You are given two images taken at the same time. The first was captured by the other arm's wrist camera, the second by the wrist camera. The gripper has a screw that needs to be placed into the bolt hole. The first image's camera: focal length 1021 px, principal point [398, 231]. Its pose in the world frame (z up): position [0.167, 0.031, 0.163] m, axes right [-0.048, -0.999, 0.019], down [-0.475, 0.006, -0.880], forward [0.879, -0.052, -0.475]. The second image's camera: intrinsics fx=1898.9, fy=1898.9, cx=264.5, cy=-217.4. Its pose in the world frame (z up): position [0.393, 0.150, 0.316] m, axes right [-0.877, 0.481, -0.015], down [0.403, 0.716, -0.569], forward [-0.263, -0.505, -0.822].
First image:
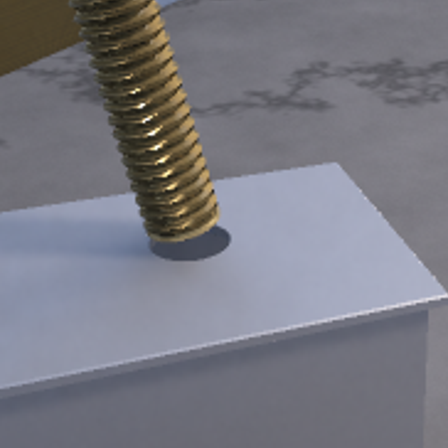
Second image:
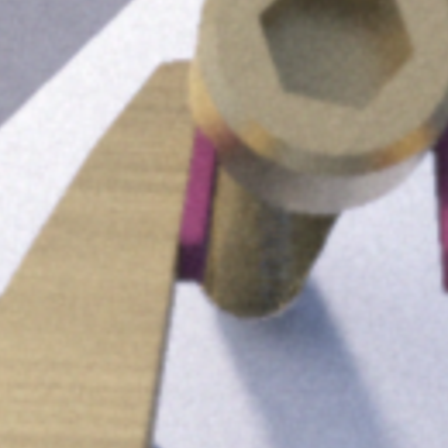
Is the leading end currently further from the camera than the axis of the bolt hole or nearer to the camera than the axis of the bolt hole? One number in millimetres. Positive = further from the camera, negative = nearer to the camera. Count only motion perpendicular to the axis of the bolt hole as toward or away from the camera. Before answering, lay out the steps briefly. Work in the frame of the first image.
The first image: leading end at [184, 224], bolt hole at [190, 241]
The second image: leading end at [250, 262], bolt hole at [251, 263]
Let g be the gap along the axis, d the offset away from the first image's camera, and s the offset to the right in the first image
s ≈ -0.8 mm
In the first image it looks 3.5 mm out along the axis: 0.88 g + 0.48 d = 3.5
In the second image it looks -0.1 mm across the axis (right is positive): -0.82 d - 0.58 s = -0.1
Solving: g = 3.6 mm, d = 0.7 mm
Answer: +0.7
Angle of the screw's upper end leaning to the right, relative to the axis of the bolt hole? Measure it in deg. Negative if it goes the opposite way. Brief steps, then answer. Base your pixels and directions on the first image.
Leading end at [184, 224]
30 mm back along its center line: [141, 87]
If it were straight, that would be at [171, 84]
The difference has a component of 30.6 px to the left
At about 5.41 px/mm, that's 30.6 / 5.41 = 5.7 mm
Its upper end leans asin(5.7 / 30) = 11° that way, so its leading end points to the right
Answer: -11
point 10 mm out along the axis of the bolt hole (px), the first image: [186, 197]
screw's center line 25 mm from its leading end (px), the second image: [265, 222]
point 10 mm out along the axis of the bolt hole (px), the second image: [250, 236]
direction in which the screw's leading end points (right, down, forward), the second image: [-0.08, 0.42, 0.90]
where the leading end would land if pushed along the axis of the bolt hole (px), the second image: [251, 271]
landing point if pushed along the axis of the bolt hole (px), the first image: [185, 239]
